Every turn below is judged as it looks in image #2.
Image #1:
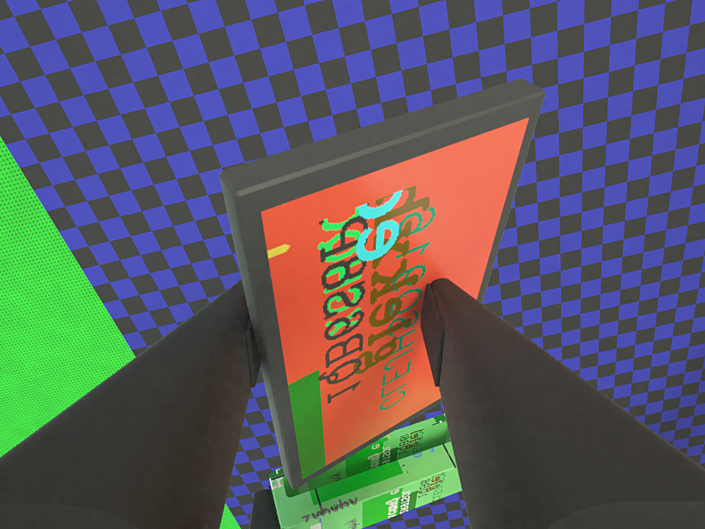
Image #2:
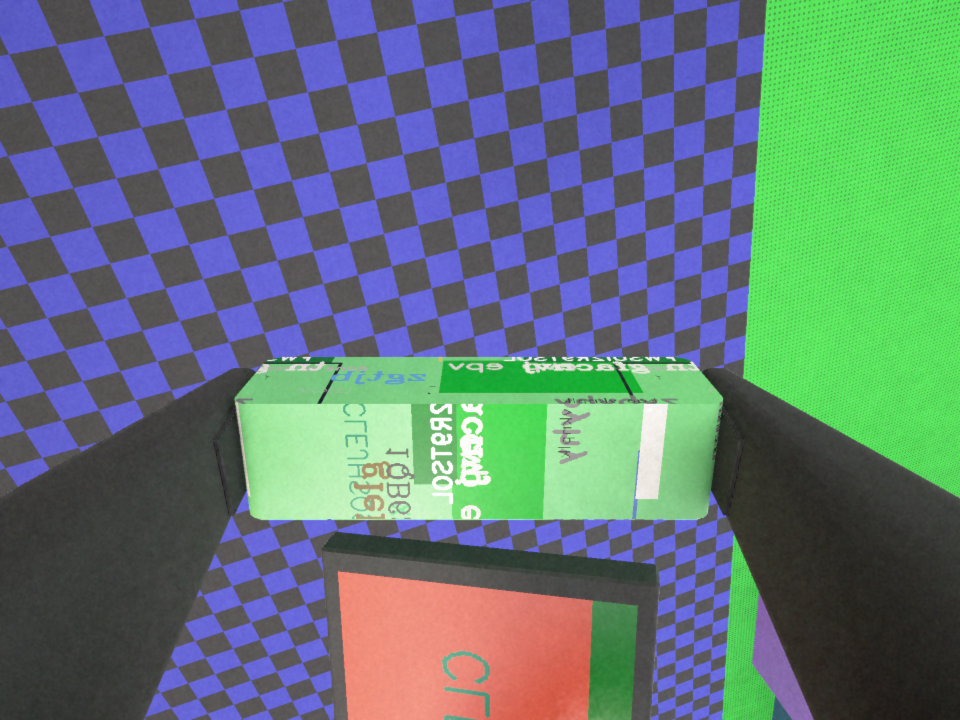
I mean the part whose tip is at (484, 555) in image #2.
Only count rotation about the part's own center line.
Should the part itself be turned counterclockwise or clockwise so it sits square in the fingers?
Counterclockwise

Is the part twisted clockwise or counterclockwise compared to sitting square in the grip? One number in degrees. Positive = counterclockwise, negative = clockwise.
-31
